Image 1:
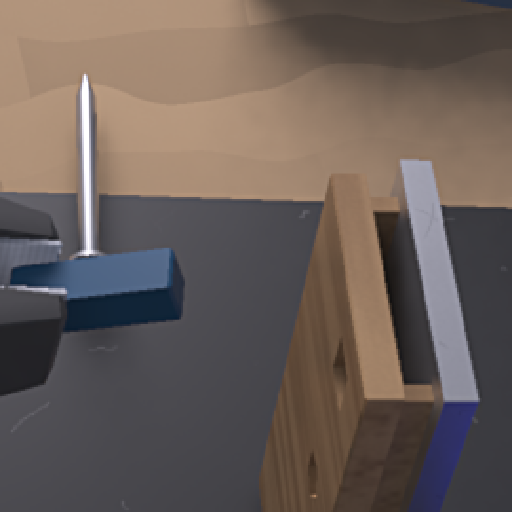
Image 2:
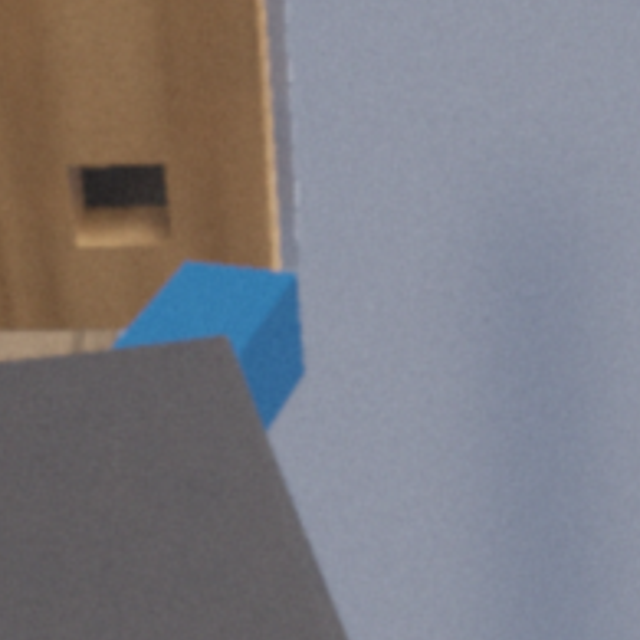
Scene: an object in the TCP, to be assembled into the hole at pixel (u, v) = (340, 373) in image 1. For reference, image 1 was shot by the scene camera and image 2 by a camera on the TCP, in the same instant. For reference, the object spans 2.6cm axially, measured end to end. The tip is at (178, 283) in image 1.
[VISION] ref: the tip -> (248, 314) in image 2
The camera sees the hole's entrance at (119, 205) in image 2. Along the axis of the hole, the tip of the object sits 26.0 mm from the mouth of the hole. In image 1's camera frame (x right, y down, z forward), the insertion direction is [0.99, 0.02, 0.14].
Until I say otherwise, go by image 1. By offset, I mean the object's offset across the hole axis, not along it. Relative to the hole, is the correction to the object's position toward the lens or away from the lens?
Away from the lens

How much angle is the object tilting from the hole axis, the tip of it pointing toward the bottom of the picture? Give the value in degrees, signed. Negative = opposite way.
-6

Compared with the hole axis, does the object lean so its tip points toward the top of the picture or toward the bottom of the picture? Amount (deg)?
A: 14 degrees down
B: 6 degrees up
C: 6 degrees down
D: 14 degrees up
B

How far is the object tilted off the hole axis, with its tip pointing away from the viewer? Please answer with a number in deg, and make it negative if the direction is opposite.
-20

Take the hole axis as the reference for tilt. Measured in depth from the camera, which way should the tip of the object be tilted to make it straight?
Away from the camera

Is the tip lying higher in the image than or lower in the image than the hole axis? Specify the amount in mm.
13.7 mm higher

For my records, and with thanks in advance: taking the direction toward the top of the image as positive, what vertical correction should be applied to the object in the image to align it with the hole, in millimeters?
-13.7 mm
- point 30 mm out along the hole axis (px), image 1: (148, 373)
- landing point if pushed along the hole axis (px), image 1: (345, 284)

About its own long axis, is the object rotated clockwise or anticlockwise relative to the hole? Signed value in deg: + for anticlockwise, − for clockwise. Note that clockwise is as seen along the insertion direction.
+3
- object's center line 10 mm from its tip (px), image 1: (114, 290)
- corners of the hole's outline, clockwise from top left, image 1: (341, 335), (347, 379), (339, 410), (332, 367)
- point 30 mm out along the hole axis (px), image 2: (76, 442)
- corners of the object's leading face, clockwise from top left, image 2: (196, 264), (293, 274), (300, 362), (205, 350)
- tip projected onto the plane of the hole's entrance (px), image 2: (255, 119)

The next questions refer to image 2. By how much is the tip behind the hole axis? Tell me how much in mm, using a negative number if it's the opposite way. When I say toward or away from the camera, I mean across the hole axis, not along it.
-10.0

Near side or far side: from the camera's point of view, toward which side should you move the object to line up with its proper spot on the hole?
Far side
